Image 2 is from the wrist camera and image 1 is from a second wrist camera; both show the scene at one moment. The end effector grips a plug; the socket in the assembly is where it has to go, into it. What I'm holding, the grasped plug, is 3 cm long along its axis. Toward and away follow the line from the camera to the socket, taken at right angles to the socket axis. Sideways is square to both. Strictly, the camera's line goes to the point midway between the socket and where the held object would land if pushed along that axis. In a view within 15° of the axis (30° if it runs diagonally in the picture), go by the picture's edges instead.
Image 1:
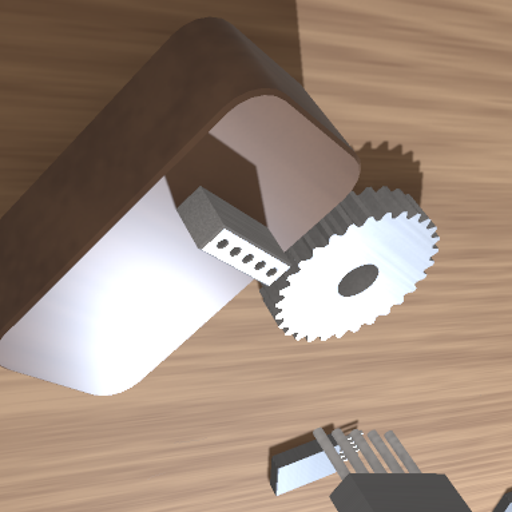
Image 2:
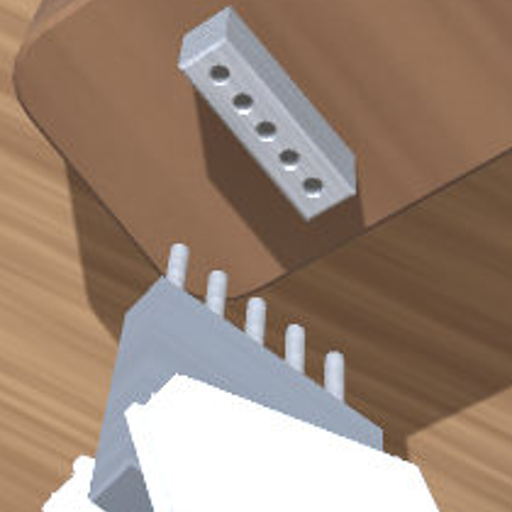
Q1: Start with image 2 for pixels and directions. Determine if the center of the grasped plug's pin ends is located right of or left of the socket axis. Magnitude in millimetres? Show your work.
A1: Tip at (256,305), socket at (266,131)
Gap along the axis ≈ 34.1 mm
Pushed straight in, it lands at (267,132)
Its miss has a component of 0.9 px right
Scale that way ≈ 11.14 px/mm
Offset = 0.9 / 11.14 = 0.1 mm
Answer: 0.1 mm right
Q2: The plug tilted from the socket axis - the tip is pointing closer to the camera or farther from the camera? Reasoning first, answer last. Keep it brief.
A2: If it were straight, the plug would be seen about 29° from end-on
It's seen about 33° from end-on
Its tail end leans 33 - 29 = 4° farther from the camera, so its tip points closer to the camera
Answer: Closer
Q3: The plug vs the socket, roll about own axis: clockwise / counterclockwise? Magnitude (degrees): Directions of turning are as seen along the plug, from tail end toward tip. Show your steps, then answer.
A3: Across its tip, its midline runs from (173,246) to (342,364)
Matched to the socket, that would run from (193,230) to (320,379)
So it's rolled about 16° counterclockwise
Answer: 16 degrees counterclockwise
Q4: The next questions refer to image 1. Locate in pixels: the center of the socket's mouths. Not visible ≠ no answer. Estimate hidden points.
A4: (248,258)
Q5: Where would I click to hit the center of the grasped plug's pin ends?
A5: (354,432)
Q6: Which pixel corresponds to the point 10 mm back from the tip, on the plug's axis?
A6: (394,492)
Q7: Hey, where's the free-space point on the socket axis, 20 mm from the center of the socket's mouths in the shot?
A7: (306,353)
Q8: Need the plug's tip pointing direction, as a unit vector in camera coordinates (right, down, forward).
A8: [-0.36, -0.66, 0.66]
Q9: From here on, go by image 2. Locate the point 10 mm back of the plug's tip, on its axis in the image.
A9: (250,380)
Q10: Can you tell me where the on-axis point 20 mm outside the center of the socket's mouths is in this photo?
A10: (260,223)
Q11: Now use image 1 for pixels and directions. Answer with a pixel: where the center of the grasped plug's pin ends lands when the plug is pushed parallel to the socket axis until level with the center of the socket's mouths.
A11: (247,258)
